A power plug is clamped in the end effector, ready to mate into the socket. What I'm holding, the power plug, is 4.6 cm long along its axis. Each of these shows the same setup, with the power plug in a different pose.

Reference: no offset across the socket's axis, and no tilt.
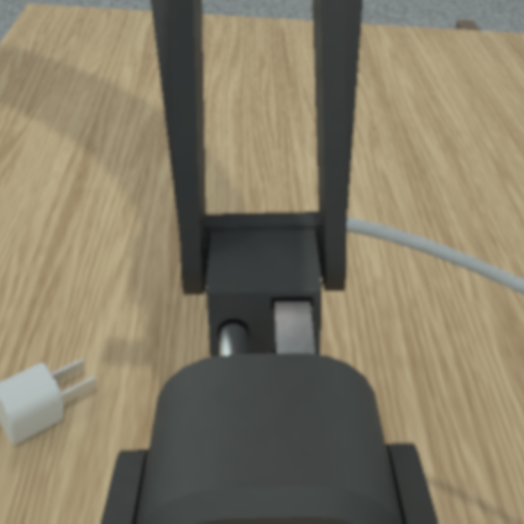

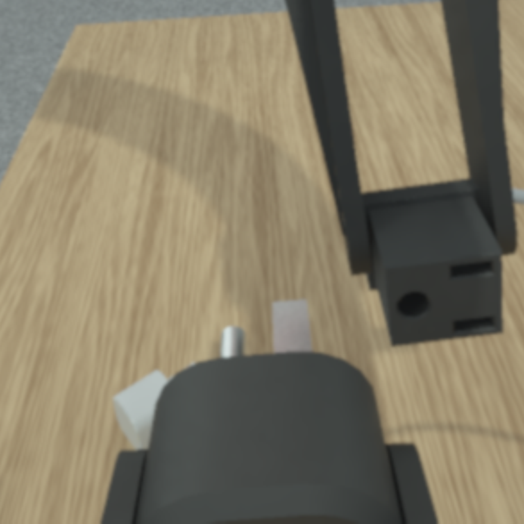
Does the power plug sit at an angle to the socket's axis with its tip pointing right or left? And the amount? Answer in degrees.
0°
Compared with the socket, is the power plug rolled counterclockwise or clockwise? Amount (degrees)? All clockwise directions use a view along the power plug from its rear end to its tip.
clockwise, 3°
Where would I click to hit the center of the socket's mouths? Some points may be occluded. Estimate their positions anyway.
x=445, y=301
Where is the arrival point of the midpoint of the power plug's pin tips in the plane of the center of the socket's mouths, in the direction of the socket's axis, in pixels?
x=265, y=331
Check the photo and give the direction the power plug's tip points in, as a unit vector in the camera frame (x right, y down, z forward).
[-0.02, -0.39, 0.92]

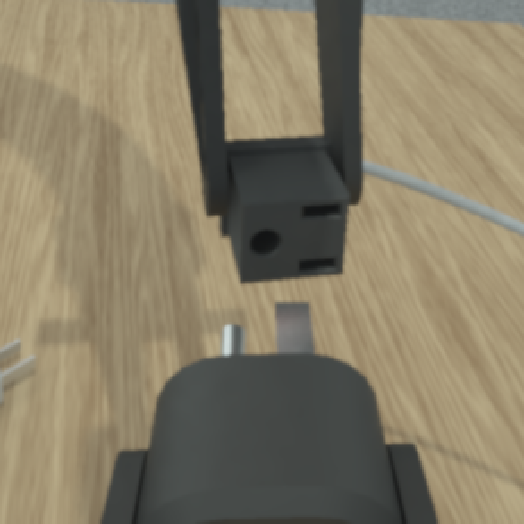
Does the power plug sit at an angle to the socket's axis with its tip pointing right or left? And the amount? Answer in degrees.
right, 9°
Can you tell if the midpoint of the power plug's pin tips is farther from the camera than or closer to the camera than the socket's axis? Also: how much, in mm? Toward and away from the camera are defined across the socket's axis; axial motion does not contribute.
farther, 9.3 mm
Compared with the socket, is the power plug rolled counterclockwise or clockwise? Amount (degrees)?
counterclockwise, 3°
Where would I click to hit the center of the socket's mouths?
x=294, y=241
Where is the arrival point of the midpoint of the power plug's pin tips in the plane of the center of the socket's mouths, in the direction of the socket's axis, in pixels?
x=255, y=293
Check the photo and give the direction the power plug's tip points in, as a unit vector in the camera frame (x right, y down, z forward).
[-0.02, -0.39, 0.92]

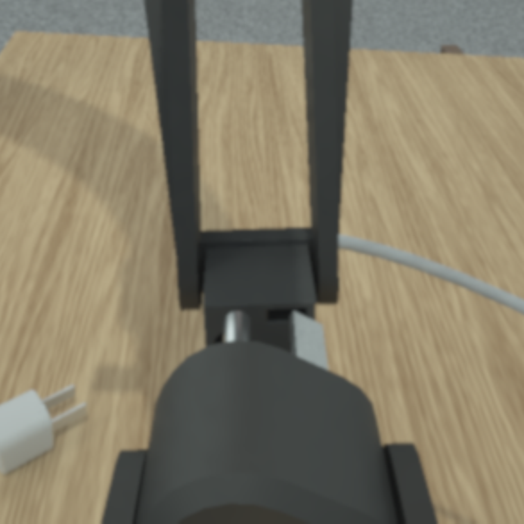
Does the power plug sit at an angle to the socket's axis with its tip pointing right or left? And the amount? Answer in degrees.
right, 1°
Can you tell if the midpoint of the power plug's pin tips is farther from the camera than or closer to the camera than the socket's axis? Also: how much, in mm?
closer, 4.4 mm
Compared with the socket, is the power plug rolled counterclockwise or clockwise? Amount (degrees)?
clockwise, 31°
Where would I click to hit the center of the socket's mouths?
x=260, y=344
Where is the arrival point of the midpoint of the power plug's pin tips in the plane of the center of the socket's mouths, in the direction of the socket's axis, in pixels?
x=264, y=325
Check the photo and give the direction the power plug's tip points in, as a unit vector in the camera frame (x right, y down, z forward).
[-0.02, -0.39, 0.92]
